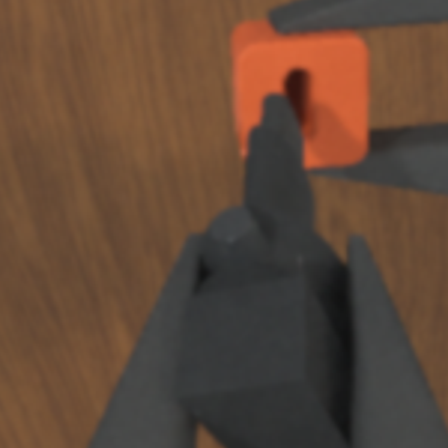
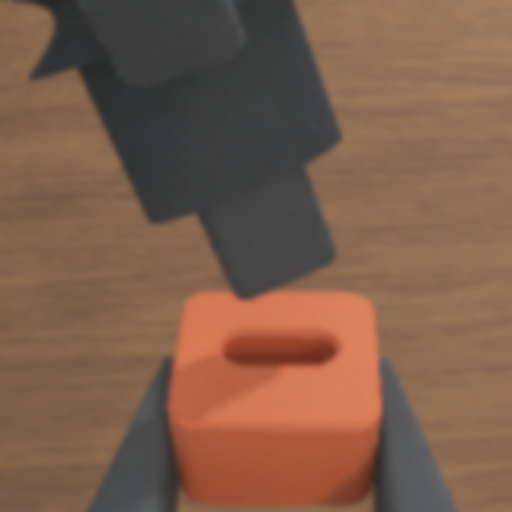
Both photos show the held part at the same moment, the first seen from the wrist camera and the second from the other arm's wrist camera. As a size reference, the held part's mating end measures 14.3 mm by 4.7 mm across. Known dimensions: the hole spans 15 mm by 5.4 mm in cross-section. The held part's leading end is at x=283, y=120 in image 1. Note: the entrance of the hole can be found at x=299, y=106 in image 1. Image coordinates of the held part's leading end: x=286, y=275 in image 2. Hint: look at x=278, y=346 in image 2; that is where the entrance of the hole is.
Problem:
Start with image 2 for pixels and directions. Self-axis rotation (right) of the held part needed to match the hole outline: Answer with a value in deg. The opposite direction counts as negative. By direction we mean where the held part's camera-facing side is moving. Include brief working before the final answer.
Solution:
Across its tip, its midline runs from x=238, y=297 to x=334, y=253
Matched to the hole, that would run from x=237, y=289 to x=336, y=261
So it's rolled about 18° right
Answer: -18
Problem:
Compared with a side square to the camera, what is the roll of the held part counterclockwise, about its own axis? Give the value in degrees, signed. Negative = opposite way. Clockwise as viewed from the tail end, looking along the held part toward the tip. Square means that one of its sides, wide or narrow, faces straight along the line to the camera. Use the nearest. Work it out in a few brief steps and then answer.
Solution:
Across its tip, its midline runs from x=238, y=297 to x=334, y=253
Square to the camera, that would run from x=237, y=296 to x=335, y=255
So it's rolled about 4° counterclockwise
Answer: +4
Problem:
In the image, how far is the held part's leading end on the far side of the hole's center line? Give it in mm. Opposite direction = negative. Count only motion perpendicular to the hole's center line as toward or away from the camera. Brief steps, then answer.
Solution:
Image 2: tip at x=286, y=275, hole at x=278, y=346
Image 1: tip at x=283, y=120, hole at x=299, y=106
Let g be the gap along the axis, d the offset away from image 2's camera, and s the offset to the right in image 2
s ≈ 1.1 mm
In image 2 it looks 9.0 mm out along the axis: 0.7 g + 0.71 d = 9.0
In image 1 it looks -3.6 mm across the axis (right is positive): -0.94 d + 0.33 s = -3.6
Solving: g = 8.6 mm, d = 4.2 mm
Answer: +4.2
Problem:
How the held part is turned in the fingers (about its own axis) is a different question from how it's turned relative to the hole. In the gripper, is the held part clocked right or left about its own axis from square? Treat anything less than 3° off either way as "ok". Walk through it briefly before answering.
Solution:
Across its tip, its midline runs from x=238, y=297 to x=334, y=253
Square in the fingers, that would run from x=237, y=289 to x=336, y=261
So it's rolled about 18° right
Answer: right
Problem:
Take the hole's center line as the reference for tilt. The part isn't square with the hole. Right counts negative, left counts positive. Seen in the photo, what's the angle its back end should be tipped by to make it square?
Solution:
-19°
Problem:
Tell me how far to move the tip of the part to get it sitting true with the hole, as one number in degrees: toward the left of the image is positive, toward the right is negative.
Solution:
19°
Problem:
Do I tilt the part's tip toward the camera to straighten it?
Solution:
No.
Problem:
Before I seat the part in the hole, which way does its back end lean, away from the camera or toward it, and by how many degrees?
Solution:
Away from the camera, by 10 degrees.
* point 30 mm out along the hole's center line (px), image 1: x=329, y=175
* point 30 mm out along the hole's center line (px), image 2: x=276, y=150
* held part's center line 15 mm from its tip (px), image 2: x=244, y=173
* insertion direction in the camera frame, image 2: [-0.02, 0.72, 0.69]
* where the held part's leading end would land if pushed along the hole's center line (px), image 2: x=286, y=324
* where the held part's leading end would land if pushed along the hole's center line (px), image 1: x=277, y=103
